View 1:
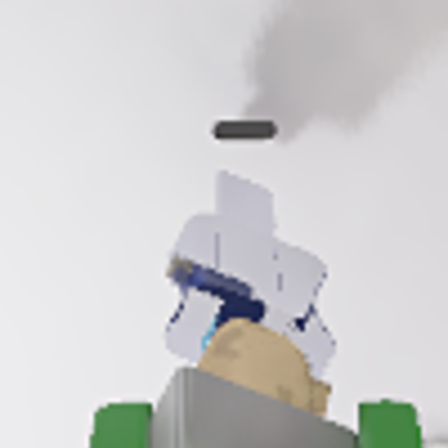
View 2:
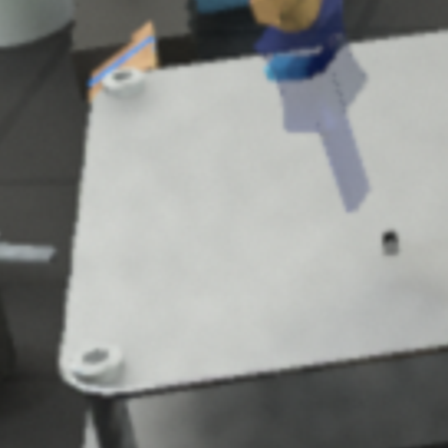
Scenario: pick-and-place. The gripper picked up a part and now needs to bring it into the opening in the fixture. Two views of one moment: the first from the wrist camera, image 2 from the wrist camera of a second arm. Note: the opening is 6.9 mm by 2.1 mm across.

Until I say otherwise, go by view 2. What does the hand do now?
Swing the part's rear end 8° right, pivoting on its tip. Roll it 26° counterclockwise, as seen from its rear end. Shift the part 3.5 mm right. Then slide it straight in.
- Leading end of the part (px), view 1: (243, 186)
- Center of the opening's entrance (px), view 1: (244, 130)
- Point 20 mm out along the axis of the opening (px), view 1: (243, 198)
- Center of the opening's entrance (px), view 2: (390, 243)
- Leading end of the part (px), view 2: (358, 200)
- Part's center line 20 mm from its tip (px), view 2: (317, 76)
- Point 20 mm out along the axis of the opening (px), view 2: (371, 118)
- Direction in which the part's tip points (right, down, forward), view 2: [0.21, 0.79, 0.57]
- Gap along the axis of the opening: 7.6 mm
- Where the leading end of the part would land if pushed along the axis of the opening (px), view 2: (365, 246)
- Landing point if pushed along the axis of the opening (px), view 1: (244, 161)
